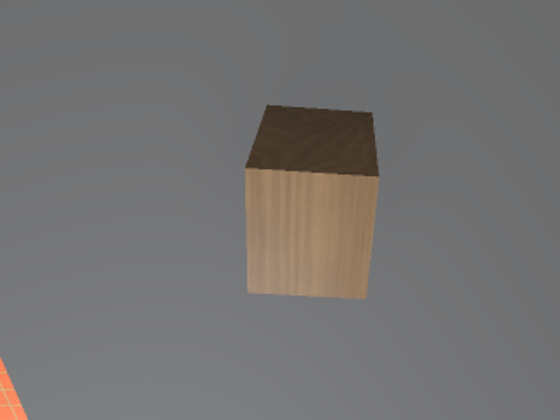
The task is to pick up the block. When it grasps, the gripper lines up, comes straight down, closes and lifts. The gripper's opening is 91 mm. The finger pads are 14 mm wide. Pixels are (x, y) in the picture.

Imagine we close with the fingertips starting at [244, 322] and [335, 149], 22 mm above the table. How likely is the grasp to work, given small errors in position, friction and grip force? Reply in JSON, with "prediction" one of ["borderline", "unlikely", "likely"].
{"prediction": "unlikely"}
